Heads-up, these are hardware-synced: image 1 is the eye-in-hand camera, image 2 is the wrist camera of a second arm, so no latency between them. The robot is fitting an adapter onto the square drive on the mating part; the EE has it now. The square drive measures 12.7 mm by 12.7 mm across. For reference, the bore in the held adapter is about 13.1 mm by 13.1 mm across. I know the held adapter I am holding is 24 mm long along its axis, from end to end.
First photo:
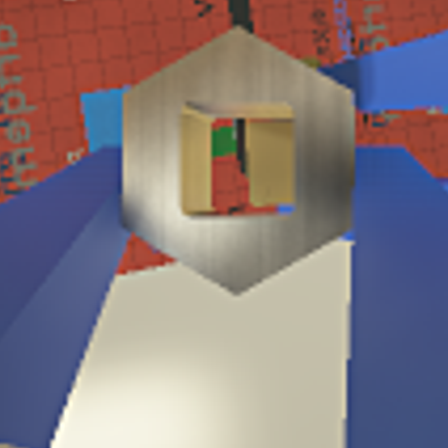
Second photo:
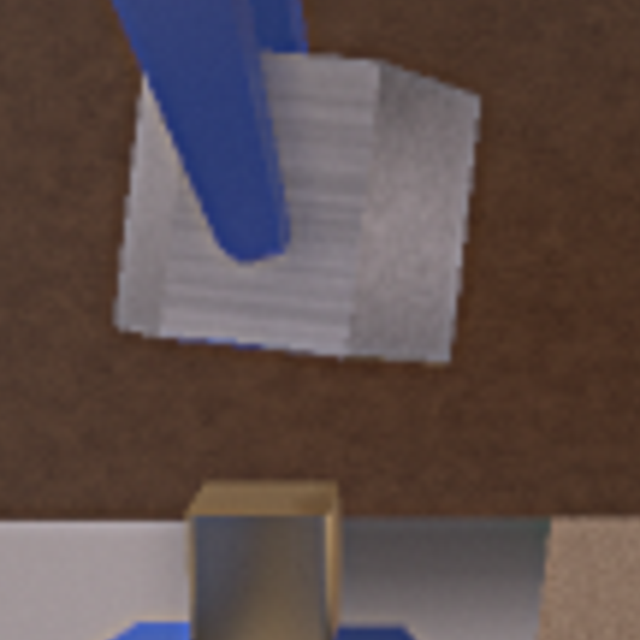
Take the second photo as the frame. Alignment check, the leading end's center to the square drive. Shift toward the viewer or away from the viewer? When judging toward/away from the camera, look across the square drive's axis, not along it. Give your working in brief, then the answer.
Leading end at [278, 345], square drive at [264, 498]
Gap along the axis ≈ 13.2 mm
Pushed straight on, it lands at [281, 486]
Its miss has a component of 11.6 px away from the viewer
Scale that way ≈ 2.5 px/mm
Offset = 11.6 / 2.5 = 4.6 mm
Answer: toward
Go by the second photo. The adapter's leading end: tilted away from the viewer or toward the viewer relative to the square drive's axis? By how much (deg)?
toward, 6 deg
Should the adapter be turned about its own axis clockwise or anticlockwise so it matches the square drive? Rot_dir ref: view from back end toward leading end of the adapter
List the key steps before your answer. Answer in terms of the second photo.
Across its leading end, its midline runs from [124, 328] to [438, 363]
Matched to the square drive, that would run from [121, 328] to [438, 363]
So it's rolled about 4° clockwise
Answer: anticlockwise
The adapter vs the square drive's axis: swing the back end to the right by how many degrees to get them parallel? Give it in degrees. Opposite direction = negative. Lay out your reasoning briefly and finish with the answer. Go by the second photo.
Leading end at [278, 345]
20 mm back along its center line: [304, 128]
If it were straight, that would be at [275, 125]
The difference has a component of 28.5 px to the right
At about 11.08 px/mm, that's 28.5 / 11.08 = 2.6 mm
Its back end leans asin(2.6 / 20) = 7° that way, so its leading end points to the left
Answer: -7
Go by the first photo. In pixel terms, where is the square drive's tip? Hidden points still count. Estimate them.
[289, 162]
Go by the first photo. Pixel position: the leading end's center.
[258, 165]
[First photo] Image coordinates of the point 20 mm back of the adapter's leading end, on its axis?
[241, 161]
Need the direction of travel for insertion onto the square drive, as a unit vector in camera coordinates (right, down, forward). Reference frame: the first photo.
[-0.12, 0.00, 0.99]
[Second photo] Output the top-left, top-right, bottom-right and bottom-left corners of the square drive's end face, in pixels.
[205, 482], [339, 482], [330, 515], [183, 515]
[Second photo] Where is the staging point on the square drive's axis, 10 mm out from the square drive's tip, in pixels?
[262, 387]
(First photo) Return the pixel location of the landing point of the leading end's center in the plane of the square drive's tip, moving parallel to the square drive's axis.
[257, 157]
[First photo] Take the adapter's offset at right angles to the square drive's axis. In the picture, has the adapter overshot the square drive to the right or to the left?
It has overshot to the left.
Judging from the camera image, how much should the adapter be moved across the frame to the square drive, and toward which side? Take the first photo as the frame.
4.9 mm toward the right
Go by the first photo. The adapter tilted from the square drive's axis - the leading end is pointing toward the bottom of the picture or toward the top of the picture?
down
